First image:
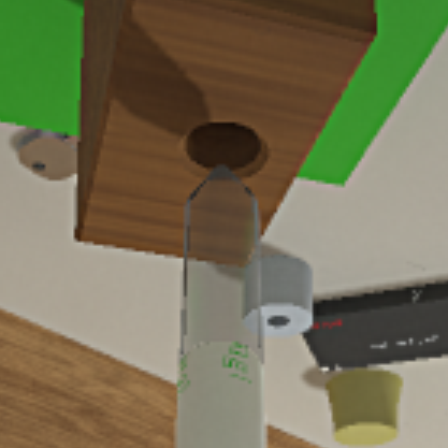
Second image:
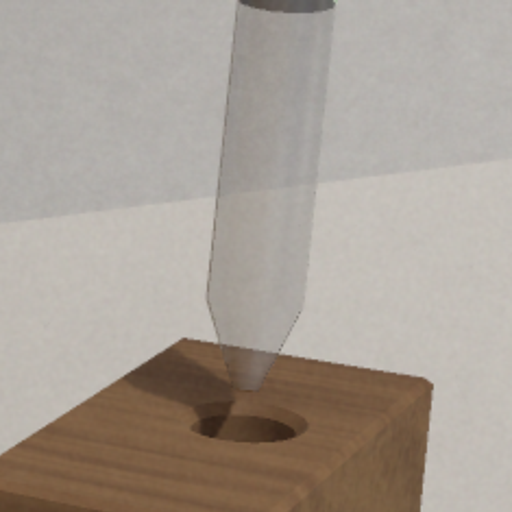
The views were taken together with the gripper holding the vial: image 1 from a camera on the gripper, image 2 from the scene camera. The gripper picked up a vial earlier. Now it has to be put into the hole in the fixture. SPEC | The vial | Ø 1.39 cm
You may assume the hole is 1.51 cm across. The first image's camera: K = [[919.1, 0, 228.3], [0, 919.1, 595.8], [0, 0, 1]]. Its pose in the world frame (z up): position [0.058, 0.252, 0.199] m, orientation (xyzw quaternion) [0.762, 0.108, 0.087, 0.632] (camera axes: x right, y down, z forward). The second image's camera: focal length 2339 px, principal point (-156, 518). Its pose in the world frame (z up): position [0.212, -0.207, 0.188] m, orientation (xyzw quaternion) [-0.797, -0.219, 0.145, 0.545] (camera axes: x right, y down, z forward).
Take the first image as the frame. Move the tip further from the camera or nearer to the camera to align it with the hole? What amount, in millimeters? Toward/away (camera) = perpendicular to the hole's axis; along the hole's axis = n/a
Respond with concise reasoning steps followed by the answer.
The first image: tip at (222, 173), hole at (222, 153)
The second image: tip at (245, 390), hole at (243, 421)
Let g be the gap along the axis, d the offset away from the first image's camera, and s the offset to the right in the first image
s ≈ -0.1 mm
In the first image it looks 3.5 mm out along the axis: 0.8 g + 0.59 d = 3.5
In the second image it looks 4.4 mm out along the axis: 0.95 g - 0.32 d - 0.03 s = 4.4
Solving: g = 4.5 mm, d = -0.2 mm
So: further, 0.2 mm
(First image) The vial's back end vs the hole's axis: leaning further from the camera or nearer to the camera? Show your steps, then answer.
If it were straight, the vial would be seen about 55° from end-on
It's seen about 32° from end-on
Its back end leans 55 - 32 = 23° nearer to the camera, so its tip points further from the camera
So: nearer
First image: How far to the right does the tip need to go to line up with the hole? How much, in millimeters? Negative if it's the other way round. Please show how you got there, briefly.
Tip at (222, 173), hole at (222, 153)
Gap along the axis ≈ 4.5 mm
Pushed straight in, it lands at (222, 152)
Its miss has a component of 0.5 px to the left
Scale that way ≈ 5.06 px/mm
Offset = 0.5 / 5.06 = 0.1 mm
So: 0.1
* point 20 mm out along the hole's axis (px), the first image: (222, 245)
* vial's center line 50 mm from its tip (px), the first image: (221, 349)
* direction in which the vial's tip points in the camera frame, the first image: [0.00, -0.84, 0.54]
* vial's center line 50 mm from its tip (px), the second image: (282, 41)
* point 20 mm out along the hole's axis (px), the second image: (253, 286)
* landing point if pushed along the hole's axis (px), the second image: (243, 420)
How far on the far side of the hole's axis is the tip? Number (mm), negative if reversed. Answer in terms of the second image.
0.3
